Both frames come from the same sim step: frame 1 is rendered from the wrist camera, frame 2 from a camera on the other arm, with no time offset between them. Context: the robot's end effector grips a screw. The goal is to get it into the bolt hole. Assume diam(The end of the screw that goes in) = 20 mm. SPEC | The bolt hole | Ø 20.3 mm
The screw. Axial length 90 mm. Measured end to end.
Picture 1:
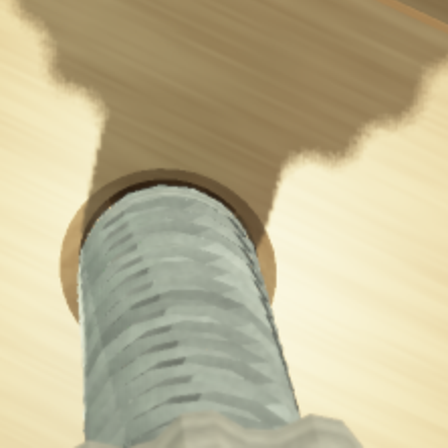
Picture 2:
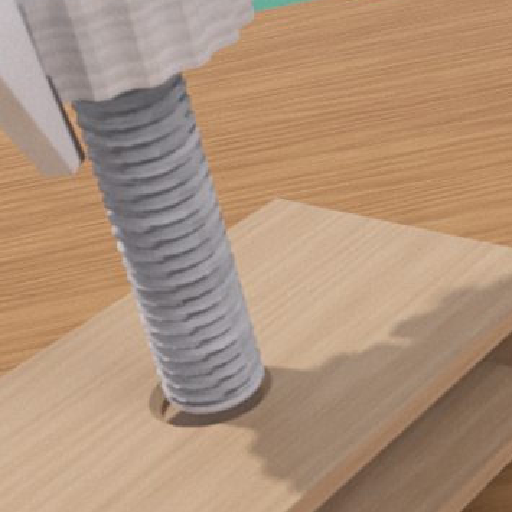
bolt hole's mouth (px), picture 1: (167, 271)
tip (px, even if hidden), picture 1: (166, 266)
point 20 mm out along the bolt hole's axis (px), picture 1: (161, 356)
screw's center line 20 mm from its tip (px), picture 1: (180, 353)
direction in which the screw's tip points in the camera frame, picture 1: [0.03, -0.19, 0.98]
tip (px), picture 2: (215, 382)
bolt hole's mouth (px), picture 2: (210, 390)
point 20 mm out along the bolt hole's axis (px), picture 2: (189, 302)
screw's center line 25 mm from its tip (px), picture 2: (183, 277)
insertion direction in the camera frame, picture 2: [0.14, 0.88, 0.45]
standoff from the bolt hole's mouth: 1.9 mm
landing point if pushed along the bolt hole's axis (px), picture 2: (217, 391)
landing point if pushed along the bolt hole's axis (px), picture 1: (167, 259)
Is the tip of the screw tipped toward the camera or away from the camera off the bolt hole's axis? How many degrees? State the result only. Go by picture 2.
away, 5°
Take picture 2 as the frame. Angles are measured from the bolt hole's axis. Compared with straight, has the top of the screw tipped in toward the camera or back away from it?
It has tipped 5 degrees in toward the camera.
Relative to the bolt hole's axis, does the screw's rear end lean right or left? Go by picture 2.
left
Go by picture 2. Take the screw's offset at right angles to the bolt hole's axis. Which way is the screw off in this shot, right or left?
It's off to the right.
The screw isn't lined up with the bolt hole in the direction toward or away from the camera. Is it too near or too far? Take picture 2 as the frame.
Too near
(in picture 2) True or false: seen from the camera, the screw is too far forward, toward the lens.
True
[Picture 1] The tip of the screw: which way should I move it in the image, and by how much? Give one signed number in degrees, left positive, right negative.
-6°
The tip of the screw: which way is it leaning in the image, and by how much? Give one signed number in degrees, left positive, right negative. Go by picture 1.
6°
